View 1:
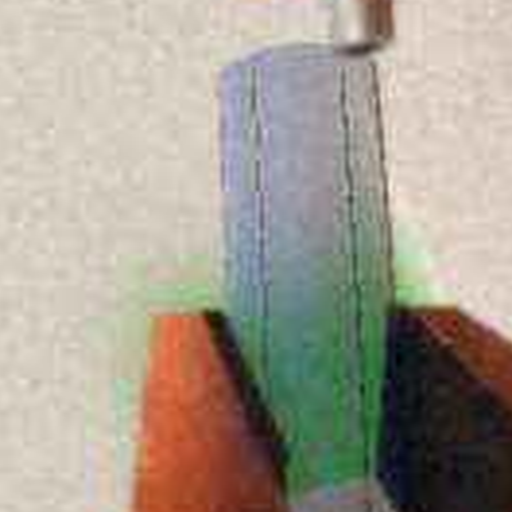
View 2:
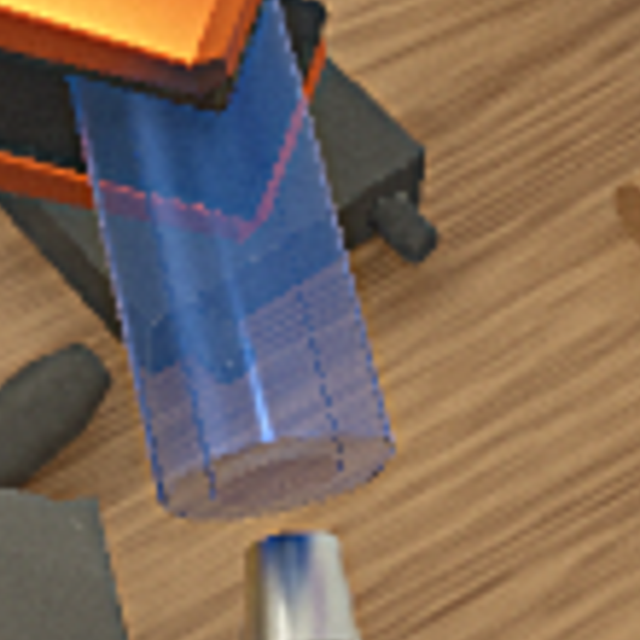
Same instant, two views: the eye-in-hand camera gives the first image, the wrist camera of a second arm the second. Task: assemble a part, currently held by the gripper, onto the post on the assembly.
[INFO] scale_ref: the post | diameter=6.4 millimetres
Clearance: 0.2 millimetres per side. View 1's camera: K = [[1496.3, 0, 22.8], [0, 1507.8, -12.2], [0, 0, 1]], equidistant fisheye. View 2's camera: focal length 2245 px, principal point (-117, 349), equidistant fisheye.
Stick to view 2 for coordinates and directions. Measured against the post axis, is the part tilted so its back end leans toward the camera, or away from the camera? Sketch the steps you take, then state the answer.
Leading end at (278, 481)
20 mm back along its center line: (196, 133)
If it were straight, that would be at (238, 139)
The difference has a component of 13.5 px toward the camera
At about 9.18 px/mm, that's 13.5 / 9.18 = 1.5 mm
Its back end leans asin(1.5 / 20) = 4° that way, so its leading end points away from the camera
=> Toward
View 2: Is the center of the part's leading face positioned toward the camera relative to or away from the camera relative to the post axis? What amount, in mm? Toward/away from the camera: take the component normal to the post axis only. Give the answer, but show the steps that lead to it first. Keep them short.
View 2: leading end at (278, 481), post at (292, 548)
View 1: leading end at (297, 74), post at (363, 48)
Let g be the gap along the axis, d the offset away from view 2's camera, and s the offset to the right in view 2
s ≈ -0.3 mm
In view 2 it looks 3.4 mm out along the axis: 0.94 g - 0.33 d = 3.4
In view 1 it looks -5.3 mm across the axis (right is positive): 0.98 d - 0.21 s = -5.3
Solving: g = 1.7 mm, d = -5.5 mm
=> Toward, 5.5 mm
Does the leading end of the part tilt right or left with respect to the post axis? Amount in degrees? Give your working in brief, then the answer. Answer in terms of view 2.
Leading end at (278, 481)
20 mm back along its center line: (196, 133)
If it were straight, that would be at (238, 139)
The difference has a component of 40.9 px left
At about 18.4 px/mm, that's 40.9 / 18.4 = 2.2 mm
Its back end leans asin(2.2 / 20) = 6° that way, so its leading end points right
=> Right, 6°
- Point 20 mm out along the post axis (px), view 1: (397, 307)
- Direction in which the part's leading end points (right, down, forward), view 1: [0.01, -0.89, 0.45]
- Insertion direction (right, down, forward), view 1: [-0.07, -0.93, 0.35]
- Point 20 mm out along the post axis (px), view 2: (254, 212)
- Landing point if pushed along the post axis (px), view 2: (281, 513)
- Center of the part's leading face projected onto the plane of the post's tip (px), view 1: (294, 52)
